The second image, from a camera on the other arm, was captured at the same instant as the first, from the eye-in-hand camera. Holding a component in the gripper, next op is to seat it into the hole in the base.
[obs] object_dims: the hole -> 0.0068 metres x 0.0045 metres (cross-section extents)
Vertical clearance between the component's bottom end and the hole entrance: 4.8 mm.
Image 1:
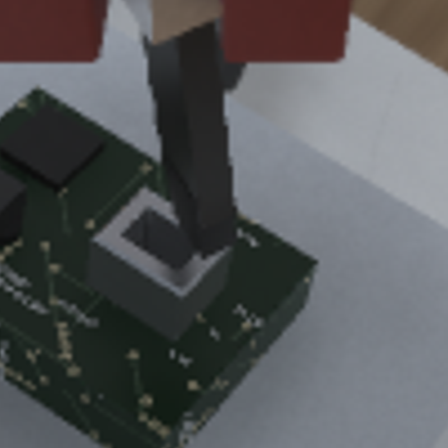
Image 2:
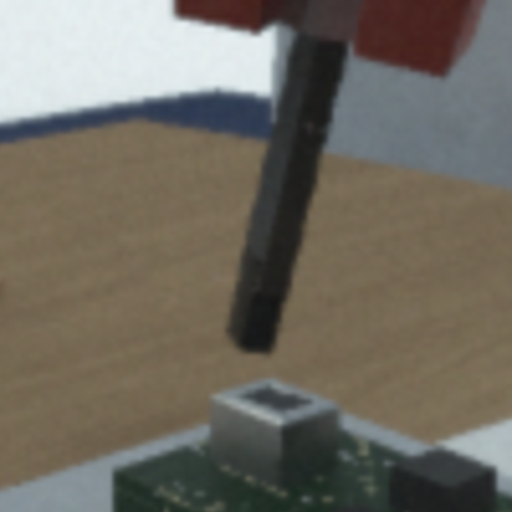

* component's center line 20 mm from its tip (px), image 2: (292, 158)
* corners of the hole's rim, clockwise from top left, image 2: (236, 394), (268, 384), (314, 401), (281, 411)
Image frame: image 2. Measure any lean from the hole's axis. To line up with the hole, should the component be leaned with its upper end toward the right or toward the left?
Its upper end should be leaned toward the left.
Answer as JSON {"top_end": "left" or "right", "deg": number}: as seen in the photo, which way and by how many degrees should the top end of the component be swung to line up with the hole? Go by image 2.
{"top_end": "left", "deg": 12}
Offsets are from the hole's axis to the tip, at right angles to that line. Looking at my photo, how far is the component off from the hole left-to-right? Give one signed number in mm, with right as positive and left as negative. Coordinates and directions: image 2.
-3 mm
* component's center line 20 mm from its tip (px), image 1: (186, 93)
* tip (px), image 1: (205, 229)
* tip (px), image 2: (248, 344)
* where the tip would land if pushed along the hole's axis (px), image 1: (199, 261)
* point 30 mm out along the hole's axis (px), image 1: (200, 14)
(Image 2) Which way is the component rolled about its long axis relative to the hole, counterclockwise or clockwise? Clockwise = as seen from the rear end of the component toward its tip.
clockwise
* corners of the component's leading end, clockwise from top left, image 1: (173, 215), (208, 198), (237, 244), (202, 261)
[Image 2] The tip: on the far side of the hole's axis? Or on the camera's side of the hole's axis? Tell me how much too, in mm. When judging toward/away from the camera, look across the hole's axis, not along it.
3 mm to the far side
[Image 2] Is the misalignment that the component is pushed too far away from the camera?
Yes
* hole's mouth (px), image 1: (163, 238)
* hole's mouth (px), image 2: (275, 398)
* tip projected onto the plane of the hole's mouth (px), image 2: (248, 387)
